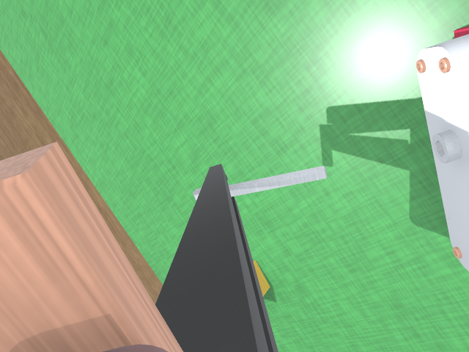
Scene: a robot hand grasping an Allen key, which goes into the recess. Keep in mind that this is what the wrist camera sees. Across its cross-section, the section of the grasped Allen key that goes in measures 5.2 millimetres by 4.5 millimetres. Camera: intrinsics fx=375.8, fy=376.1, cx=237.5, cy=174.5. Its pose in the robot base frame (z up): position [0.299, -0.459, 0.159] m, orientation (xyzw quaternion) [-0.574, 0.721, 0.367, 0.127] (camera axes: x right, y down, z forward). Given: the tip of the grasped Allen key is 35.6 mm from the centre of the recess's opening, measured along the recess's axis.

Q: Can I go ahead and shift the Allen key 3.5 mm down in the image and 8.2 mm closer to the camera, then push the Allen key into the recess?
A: Not yet. Tilt the Allen key's tail end 6° down in the image and 10° closer to the camera, pivoting on its tip. Roll it 13° counterclockwise, as seen from its tail end. Then make that move, and slide it straight in.
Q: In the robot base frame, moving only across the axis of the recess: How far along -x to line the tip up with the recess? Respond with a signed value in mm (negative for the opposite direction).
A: 0.8
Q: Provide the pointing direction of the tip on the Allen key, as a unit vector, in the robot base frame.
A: [-0.04, -0.90, -0.44]
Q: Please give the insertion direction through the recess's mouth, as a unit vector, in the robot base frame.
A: [0.00, -0.79, -0.61]
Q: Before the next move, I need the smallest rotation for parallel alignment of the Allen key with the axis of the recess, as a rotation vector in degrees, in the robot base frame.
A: [11, -1, 2]
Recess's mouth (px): (439, 148)
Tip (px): (325, 171)
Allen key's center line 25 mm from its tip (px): (258, 185)
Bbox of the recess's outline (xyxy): [435, 140, 444, 156]
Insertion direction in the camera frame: [0.95, -0.29, -0.11]
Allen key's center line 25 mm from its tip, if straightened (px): (258, 191)
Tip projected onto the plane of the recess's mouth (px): (426, 141)
